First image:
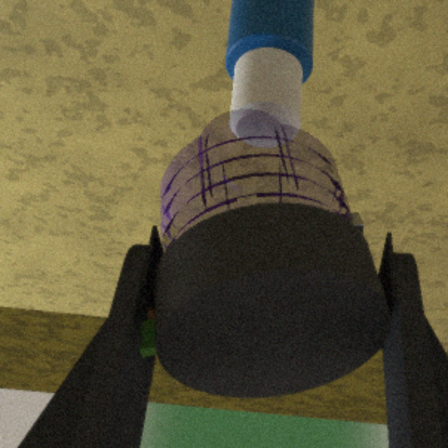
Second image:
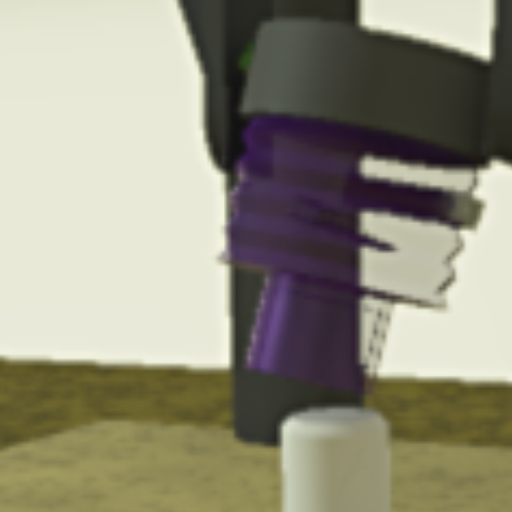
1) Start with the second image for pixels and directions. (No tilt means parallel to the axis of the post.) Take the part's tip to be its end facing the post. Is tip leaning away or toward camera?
toward

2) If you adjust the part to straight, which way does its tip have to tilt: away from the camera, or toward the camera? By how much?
Away from the camera, 9 degrees

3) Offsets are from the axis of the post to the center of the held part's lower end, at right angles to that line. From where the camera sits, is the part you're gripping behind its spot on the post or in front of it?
Behind

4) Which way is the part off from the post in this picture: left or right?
left

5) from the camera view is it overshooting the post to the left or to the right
to the left

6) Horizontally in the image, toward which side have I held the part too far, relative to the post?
The left.

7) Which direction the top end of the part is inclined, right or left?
It is inclined to the right.

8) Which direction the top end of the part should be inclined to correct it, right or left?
It should be inclined to the left.

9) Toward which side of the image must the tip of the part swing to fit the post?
Right
